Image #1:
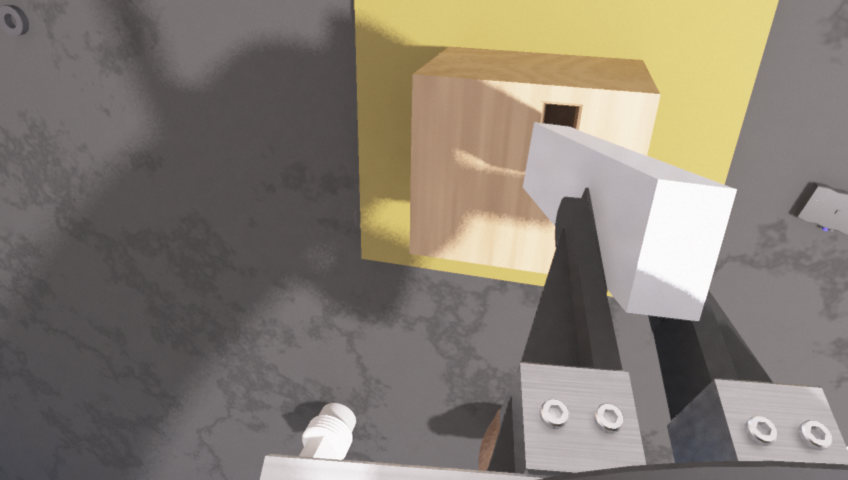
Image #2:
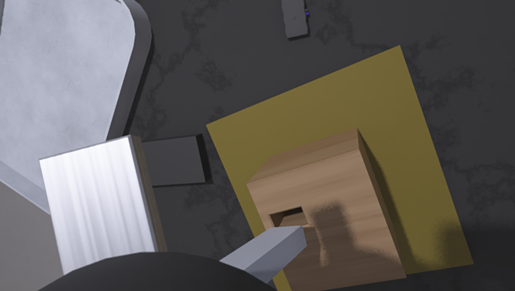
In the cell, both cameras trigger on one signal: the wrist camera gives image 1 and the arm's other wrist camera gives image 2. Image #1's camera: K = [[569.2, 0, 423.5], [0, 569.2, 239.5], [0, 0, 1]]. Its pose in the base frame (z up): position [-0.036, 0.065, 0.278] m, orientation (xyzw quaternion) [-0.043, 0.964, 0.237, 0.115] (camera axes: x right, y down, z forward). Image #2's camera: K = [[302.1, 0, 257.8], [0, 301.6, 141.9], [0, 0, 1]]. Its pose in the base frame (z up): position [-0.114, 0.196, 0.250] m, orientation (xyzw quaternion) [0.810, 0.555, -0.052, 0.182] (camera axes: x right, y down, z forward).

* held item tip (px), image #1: (546, 157)
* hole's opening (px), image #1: (556, 136)
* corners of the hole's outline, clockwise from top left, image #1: (542, 103), (579, 106), (570, 168), (535, 164)
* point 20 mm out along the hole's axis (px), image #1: (554, 154)
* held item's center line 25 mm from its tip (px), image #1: (562, 169)
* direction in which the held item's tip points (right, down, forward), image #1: [0.01, -0.28, 0.96]
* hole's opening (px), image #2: (288, 220)
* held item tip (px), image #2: (288, 236)
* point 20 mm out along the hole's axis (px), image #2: (281, 236)
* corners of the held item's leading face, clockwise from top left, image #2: (270, 227), (302, 225), (307, 245), (275, 246)
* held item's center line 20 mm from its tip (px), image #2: (271, 249)
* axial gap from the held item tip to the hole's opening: 17.1 mm
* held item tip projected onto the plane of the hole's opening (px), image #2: (293, 222)
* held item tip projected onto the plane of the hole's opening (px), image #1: (548, 142)

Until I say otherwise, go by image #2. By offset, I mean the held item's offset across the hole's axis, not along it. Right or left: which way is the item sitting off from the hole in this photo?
right

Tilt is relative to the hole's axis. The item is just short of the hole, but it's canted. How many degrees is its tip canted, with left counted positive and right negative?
-17°

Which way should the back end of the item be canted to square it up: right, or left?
It should be canted right.

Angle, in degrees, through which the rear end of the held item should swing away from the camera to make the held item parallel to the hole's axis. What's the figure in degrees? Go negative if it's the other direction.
2

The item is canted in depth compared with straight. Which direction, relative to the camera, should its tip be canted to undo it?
Toward the camera

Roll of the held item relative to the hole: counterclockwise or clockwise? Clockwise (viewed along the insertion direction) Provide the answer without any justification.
clockwise

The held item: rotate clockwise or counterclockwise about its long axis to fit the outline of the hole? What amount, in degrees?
4° counterclockwise

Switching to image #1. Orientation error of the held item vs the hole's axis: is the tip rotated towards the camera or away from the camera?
away

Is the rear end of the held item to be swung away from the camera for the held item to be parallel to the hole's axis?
yes

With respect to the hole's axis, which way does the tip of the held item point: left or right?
left
